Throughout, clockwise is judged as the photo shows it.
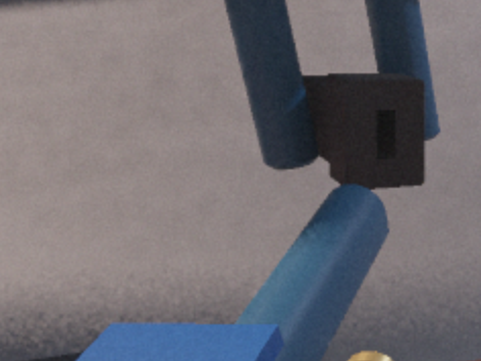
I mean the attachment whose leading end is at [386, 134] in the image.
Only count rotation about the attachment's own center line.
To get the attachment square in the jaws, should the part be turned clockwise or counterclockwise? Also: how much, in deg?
Counterclockwise, 10°
